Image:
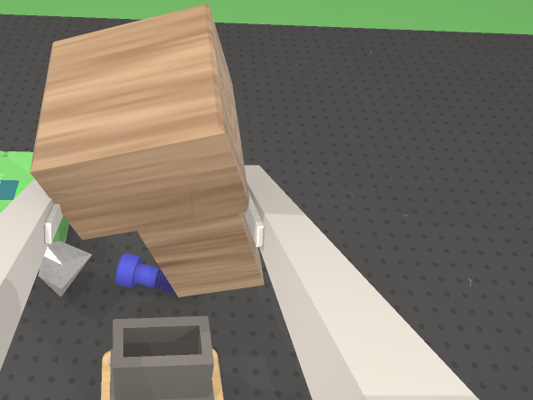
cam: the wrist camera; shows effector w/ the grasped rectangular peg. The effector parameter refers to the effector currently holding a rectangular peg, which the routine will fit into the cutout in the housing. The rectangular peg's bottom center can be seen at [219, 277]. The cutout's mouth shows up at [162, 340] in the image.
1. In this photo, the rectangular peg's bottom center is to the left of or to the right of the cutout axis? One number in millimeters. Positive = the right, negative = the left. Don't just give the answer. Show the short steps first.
Bottom at [219, 277], cutout at [162, 340]
Gap along the axis ≈ 36.5 mm
Pushed straight in, it lands at [212, 334]
Its miss has a component of 49.3 px to the right
Scale that way ≈ 2.7 px/mm
Offset = 49.3 / 2.7 = 18.3 mm
So: 18.3

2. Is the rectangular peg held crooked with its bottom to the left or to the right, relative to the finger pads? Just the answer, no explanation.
right

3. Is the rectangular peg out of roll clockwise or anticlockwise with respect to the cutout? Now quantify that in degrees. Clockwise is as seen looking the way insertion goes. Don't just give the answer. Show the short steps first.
Across its bottom, its midline runs from [182, 282] to [258, 271]
Matched to the cutout, that would run from [182, 284] to [258, 269]
So it's rolled about 3° clockwise
So: clockwise, 3 deg

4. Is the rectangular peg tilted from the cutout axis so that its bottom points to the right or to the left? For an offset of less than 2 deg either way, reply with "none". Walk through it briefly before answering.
Bottom at [219, 277]
50 mm back along its center line: [180, 195]
If it were straight, that would be at [234, 171]
The difference has a component of 51.6 px to the left
At about 3.64 px/mm, that's 51.6 / 3.64 = 14.2 mm
Its back end leans asin(14.2 / 50) = 16° that way, so its bottom points to the right
So: right

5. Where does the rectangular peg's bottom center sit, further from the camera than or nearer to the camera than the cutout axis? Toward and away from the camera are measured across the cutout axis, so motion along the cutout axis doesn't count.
further

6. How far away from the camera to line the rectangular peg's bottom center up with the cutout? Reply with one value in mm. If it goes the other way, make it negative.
-4.8

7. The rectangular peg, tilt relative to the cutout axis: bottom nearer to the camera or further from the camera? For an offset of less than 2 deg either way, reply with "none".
further

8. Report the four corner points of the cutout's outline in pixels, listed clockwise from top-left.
[123, 328], [199, 325], [202, 354], [123, 357]

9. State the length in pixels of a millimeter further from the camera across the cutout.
2.6

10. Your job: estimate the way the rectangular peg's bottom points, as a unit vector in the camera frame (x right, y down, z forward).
[0.29, 0.66, 0.69]
